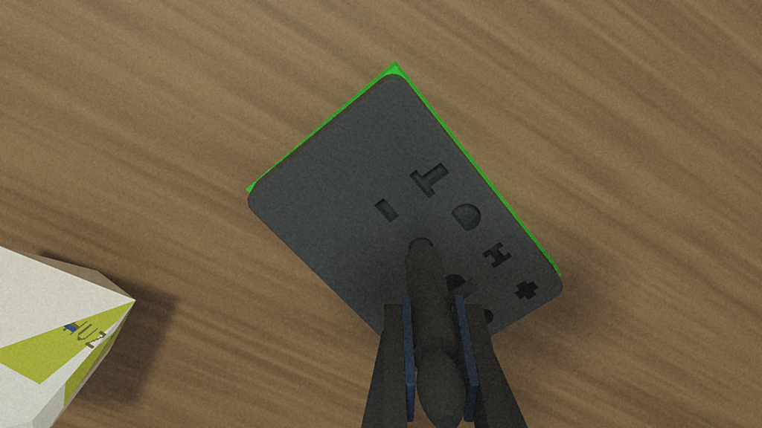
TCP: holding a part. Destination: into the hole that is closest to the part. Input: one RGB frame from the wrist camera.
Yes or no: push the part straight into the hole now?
Yes. It's lined up and straight, so push it straight in.
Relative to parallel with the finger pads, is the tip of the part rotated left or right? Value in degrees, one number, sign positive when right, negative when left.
0
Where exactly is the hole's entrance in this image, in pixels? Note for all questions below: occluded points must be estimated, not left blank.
(421, 248)
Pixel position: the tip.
(421, 252)
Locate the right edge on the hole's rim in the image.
(433, 246)
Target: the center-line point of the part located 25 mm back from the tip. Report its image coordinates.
(428, 295)
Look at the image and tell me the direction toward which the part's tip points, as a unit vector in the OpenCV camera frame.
[0.00, -0.43, 0.90]
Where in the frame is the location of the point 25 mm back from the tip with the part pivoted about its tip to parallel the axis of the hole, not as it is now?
(428, 295)
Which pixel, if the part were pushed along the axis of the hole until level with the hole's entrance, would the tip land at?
(421, 248)
